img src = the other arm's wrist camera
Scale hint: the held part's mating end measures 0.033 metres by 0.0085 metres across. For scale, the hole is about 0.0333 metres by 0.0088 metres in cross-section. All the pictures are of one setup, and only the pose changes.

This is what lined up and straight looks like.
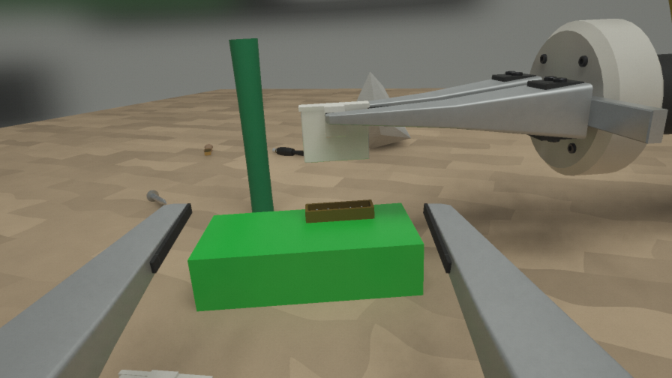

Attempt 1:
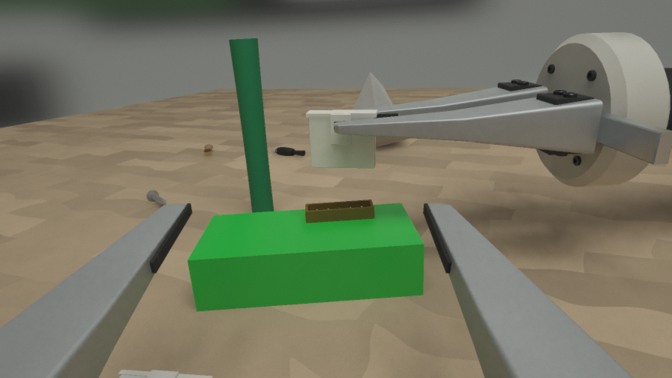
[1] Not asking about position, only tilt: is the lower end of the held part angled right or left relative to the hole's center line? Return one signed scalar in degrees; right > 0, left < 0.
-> -1
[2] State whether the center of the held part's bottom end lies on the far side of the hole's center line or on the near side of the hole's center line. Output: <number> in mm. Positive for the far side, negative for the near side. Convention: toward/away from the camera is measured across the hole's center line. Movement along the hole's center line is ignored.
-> 0.7
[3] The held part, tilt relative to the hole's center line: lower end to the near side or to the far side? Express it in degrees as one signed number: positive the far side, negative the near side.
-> 2
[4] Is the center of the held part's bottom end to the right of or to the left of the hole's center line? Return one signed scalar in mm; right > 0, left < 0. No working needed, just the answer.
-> 3.3
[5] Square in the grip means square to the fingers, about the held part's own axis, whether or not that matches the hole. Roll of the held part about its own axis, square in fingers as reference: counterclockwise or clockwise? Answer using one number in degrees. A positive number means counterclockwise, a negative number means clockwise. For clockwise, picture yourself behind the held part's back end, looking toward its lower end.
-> -12

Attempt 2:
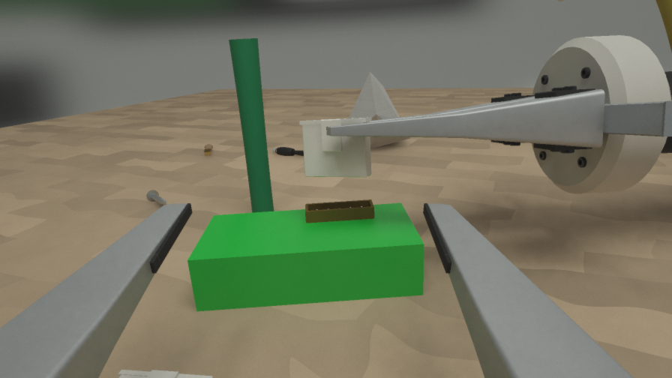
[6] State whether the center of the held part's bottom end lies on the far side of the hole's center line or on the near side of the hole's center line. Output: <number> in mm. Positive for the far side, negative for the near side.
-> -8.7
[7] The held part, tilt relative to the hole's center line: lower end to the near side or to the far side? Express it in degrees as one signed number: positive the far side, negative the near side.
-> -10
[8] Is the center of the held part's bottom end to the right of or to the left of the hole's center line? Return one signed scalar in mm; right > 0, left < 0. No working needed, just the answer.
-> 0.1
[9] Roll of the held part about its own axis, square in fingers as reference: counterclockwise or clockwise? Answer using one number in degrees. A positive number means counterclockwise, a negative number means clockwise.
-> -26

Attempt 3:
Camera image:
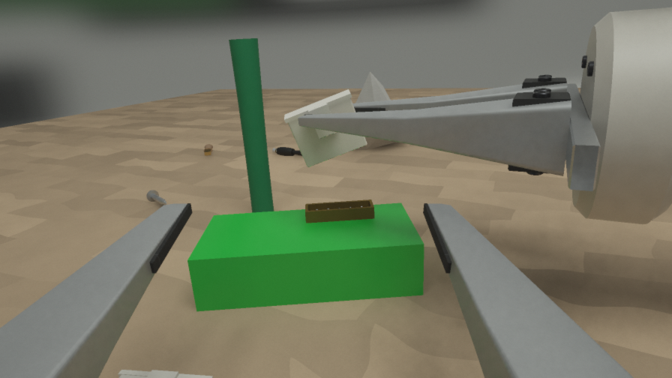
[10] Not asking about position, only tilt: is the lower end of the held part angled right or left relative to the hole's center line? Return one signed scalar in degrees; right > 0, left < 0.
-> 18
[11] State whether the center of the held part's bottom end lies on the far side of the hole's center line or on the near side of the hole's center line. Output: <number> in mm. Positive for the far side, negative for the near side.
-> 3.5
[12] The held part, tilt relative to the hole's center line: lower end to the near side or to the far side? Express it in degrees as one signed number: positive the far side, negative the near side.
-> 8
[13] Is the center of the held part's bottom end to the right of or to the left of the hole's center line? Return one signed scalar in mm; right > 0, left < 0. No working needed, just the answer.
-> 0.1
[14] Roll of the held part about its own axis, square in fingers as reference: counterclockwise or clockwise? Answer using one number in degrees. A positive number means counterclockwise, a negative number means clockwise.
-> 28

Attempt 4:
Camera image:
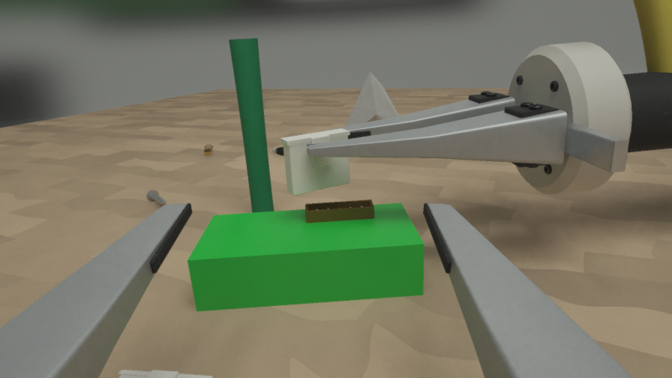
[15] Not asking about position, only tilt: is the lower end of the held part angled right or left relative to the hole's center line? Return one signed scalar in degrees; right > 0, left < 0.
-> 0
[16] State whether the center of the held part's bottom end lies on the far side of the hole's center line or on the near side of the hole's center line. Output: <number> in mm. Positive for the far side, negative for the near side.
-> -0.1
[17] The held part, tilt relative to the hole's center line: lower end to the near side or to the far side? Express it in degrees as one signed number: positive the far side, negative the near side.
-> 0
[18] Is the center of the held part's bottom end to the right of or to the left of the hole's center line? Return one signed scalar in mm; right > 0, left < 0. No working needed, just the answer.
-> -9.9
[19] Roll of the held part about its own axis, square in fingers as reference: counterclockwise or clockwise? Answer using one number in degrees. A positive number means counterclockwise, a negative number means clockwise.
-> 25

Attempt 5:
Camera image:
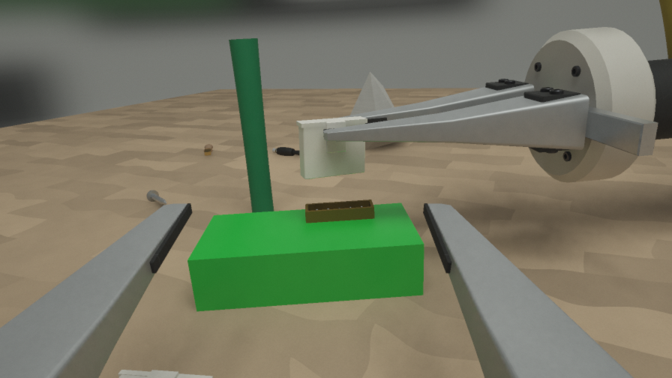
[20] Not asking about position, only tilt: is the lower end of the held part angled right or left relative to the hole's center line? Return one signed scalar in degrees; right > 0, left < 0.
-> -2
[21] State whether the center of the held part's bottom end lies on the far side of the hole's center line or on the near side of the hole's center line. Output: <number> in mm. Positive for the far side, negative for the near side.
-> -0.6
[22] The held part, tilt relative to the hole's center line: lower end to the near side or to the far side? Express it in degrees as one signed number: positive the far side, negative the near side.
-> -1
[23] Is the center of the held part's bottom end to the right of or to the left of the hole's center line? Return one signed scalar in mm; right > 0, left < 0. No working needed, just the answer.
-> -2.3
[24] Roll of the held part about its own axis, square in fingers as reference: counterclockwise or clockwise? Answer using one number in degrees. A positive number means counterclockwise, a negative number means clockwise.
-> 18
